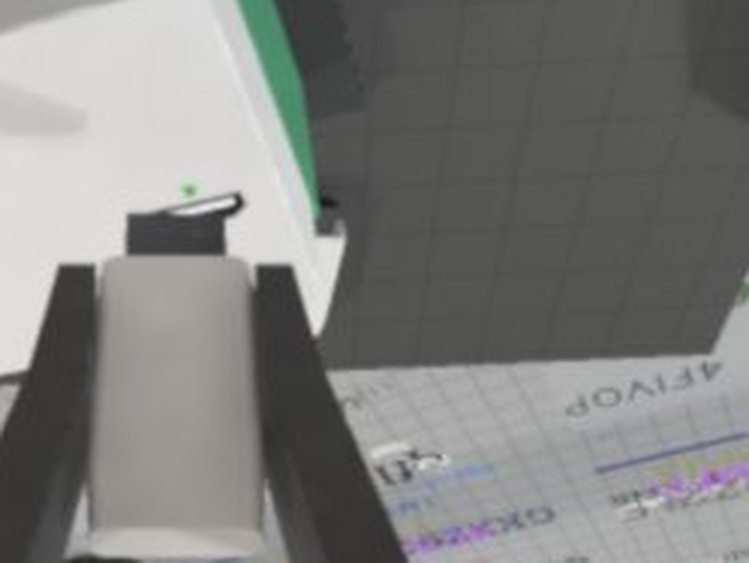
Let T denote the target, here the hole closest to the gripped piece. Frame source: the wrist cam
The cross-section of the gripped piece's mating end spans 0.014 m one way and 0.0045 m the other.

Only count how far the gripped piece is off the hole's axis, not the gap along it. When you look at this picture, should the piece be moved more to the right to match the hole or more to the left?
right
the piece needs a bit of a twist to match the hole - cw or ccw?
ccw
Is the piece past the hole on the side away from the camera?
No
